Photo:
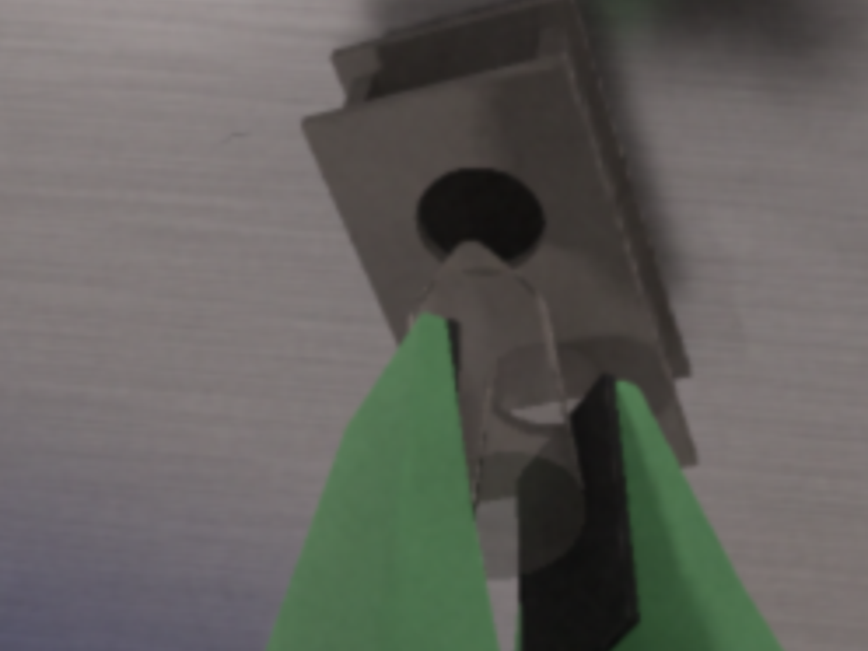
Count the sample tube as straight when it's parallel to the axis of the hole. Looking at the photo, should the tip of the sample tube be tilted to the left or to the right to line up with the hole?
To the right.
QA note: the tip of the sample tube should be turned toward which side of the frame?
Right
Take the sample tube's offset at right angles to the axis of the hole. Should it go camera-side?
No.
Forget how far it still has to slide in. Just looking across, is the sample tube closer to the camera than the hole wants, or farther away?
closer
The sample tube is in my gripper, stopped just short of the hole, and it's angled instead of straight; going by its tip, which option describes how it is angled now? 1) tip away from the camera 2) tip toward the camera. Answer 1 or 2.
1
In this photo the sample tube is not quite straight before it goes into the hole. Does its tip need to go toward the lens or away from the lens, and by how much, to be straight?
Toward the lens, 3°
